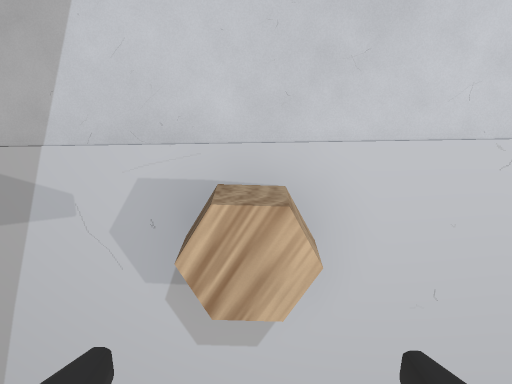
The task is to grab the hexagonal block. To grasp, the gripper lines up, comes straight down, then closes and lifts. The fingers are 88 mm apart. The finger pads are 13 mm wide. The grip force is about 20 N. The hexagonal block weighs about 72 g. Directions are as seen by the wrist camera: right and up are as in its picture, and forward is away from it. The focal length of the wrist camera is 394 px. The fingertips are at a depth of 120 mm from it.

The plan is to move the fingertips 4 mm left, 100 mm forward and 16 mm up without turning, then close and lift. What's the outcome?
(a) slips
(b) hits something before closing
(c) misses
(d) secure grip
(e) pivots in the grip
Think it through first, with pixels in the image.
Open fingertips: [170, 255] and [327, 257]
Their height above the table: 11 mm
Way in: clear.
The fingers overlap it by 22 mm from their tips.
Width at the pads: 74 mm
Once gripped, the pads press on it head-on.
Weight: about 72 g
Center of mass: [249, 251], 6 mm horizontally from the middle of where it's gripped
The pads can hold that.
Answer: d
